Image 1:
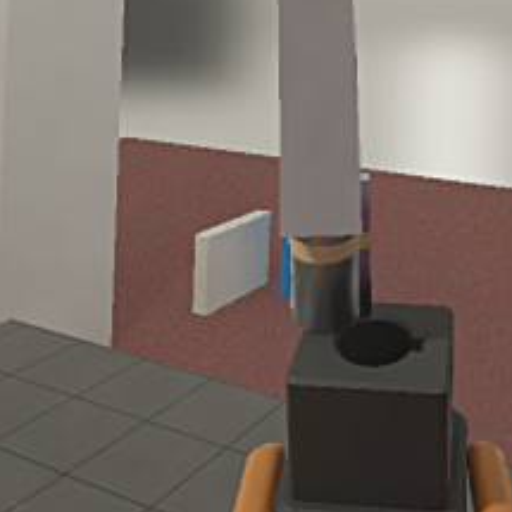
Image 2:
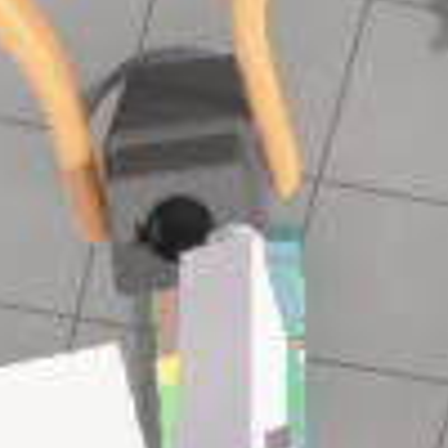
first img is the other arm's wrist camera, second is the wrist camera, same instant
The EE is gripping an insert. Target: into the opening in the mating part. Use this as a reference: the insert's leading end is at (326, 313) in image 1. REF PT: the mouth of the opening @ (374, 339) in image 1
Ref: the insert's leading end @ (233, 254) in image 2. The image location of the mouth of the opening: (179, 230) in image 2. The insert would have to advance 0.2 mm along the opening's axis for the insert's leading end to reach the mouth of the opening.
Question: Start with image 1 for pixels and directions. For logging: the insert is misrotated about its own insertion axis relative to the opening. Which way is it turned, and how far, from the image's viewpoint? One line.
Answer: counterclockwise 9 degrees
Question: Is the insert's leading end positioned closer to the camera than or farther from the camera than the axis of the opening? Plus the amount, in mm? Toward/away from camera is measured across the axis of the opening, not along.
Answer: Farther, 4.1 mm
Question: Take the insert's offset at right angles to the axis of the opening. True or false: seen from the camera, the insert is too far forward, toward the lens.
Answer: False
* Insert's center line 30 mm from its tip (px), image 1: (319, 17)
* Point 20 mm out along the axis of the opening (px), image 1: (372, 138)
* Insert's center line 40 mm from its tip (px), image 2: (229, 438)
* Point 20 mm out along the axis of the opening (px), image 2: (169, 304)
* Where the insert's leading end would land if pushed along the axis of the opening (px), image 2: (233, 254)
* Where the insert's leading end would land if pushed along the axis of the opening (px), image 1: (326, 314)
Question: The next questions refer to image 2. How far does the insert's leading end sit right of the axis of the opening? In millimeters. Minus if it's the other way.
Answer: 5.7
